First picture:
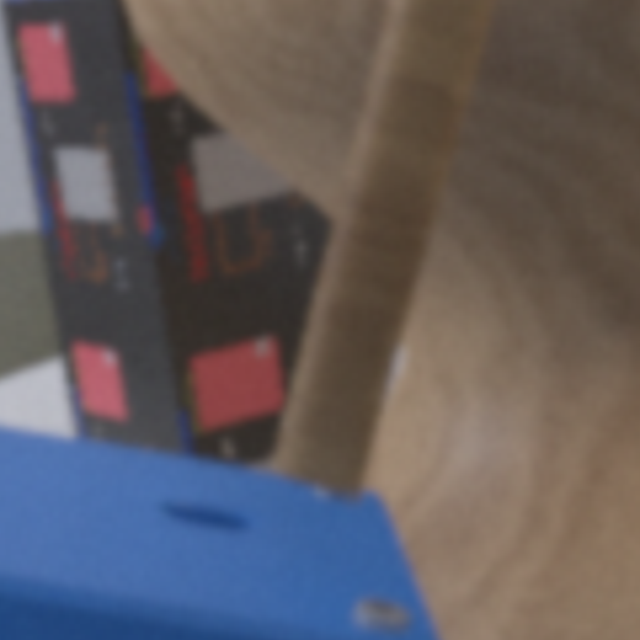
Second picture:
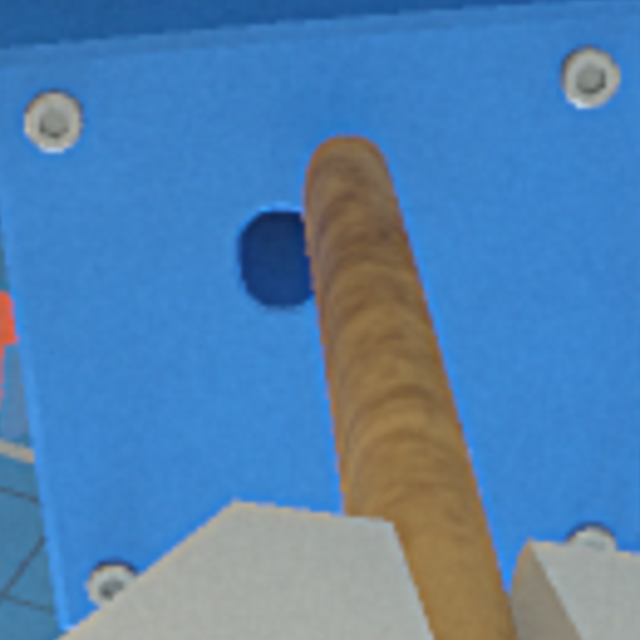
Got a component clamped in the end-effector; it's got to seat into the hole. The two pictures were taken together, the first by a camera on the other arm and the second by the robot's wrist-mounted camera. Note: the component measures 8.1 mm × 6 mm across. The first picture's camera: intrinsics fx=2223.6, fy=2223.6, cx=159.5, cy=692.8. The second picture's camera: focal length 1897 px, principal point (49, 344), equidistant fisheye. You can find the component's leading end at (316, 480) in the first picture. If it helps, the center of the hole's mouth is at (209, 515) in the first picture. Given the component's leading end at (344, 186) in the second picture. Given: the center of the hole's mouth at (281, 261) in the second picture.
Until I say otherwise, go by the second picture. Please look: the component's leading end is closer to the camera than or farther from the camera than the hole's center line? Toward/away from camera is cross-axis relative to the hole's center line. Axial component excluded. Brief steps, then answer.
The second picture: tip at (344, 186), hole at (281, 261)
The first picture: tip at (316, 480), hole at (209, 515)
Let g be the gap along the axis, d the offset away from the second picture's camera, and s the offset to the right in the second picture
s ≈ 5.5 mm
In the second picture it looks -5.1 mm out along the axis: 0.4 g + 0.92 d - 0.04 s = -5.1
In the first picture it looks 4.8 mm out along the axis: 0.97 g - 0.03 d - 0.25 s = 4.8
Solving: g = 6.1 mm, d = -8.0 mm
=> Closer
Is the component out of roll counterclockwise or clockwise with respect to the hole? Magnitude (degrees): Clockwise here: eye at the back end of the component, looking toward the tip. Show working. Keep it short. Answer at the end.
Across its tip, its midline runs from (304, 180) to (385, 192)
Matched to the hole, that would run from (304, 189) to (385, 182)
So it's rolled about 14° clockwise
=> Clockwise, 14°
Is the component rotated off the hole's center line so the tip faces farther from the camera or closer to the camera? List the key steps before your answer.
If it were straight, the component would be seen about 21° from end-on
It's seen about 19° from end-on
Its back end leans 21 - 19 = 2° closer to the camera, so its tip points farther from the camera
=> Farther
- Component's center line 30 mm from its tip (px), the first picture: (406, 138)
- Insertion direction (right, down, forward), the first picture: [-0.18, 0.93, 0.33]
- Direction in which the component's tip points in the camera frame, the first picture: [-0.23, 0.92, 0.33]
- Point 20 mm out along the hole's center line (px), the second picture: (291, 377)
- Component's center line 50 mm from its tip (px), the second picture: (412, 512)
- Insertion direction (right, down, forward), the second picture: [0.08, -0.43, 0.90]
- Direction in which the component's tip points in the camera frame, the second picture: [0.08, -0.40, 0.92]
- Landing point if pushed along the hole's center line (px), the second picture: (339, 157)
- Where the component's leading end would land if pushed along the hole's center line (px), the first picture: (302, 546)
